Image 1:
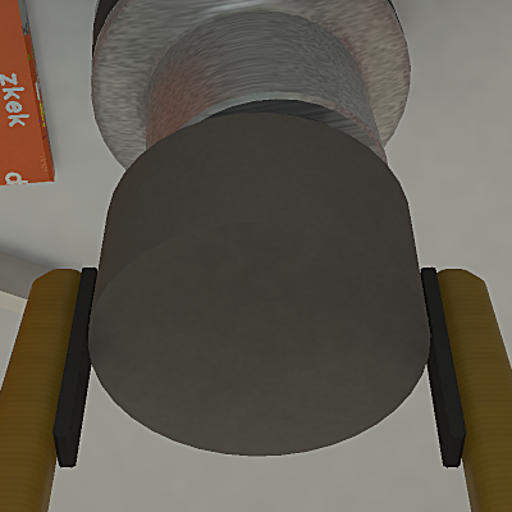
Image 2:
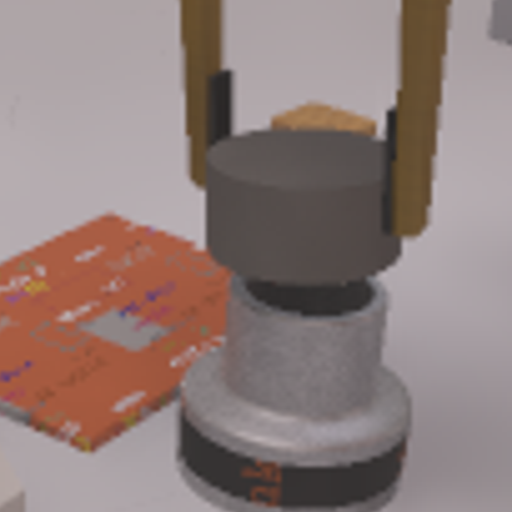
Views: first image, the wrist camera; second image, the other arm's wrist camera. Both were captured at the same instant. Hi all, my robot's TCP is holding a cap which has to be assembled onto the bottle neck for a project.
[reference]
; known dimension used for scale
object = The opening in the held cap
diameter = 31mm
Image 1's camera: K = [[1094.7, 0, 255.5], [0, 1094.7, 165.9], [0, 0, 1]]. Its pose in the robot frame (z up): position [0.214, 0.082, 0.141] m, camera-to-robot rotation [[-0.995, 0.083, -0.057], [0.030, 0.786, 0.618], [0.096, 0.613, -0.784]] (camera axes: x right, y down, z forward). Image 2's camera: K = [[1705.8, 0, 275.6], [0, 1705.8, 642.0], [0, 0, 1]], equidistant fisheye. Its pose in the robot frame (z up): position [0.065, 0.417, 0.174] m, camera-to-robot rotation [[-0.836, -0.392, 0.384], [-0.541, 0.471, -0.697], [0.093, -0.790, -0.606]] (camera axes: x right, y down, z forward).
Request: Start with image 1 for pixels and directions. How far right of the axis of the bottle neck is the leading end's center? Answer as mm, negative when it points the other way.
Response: -2.0

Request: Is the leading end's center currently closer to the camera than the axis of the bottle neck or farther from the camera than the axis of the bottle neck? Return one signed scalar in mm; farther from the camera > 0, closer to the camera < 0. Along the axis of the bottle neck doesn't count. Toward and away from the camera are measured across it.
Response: -0.3

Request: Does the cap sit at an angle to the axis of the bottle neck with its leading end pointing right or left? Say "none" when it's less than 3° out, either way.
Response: Right

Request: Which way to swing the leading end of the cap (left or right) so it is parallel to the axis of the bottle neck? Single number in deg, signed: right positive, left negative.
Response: -5

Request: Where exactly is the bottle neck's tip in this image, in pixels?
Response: x=269, y=195

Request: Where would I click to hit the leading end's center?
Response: x=258, y=234

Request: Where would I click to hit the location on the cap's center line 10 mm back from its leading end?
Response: x=259, y=295

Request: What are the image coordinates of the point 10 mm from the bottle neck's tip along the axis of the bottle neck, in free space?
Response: x=279, y=251

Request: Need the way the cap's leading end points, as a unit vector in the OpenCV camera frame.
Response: [0.00, -0.62, 0.78]

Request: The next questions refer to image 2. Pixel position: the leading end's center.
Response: x=304, y=248

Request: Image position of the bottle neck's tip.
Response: x=309, y=286

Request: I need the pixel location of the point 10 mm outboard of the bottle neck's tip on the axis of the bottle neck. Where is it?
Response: x=315, y=237

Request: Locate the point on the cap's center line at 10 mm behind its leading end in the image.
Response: x=305, y=197

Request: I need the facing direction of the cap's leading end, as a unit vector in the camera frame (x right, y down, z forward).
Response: [-0.01, 0.82, 0.57]

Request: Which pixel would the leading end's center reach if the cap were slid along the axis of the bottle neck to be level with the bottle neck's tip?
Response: x=300, y=283

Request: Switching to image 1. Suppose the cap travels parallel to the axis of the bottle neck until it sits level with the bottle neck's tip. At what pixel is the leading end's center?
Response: x=253, y=196

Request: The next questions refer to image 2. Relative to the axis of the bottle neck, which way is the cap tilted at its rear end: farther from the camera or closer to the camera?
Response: Farther

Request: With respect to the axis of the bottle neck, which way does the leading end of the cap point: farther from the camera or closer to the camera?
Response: Closer

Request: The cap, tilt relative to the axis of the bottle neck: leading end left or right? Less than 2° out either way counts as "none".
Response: Right

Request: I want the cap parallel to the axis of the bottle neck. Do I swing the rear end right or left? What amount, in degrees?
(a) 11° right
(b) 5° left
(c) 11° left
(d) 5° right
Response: d
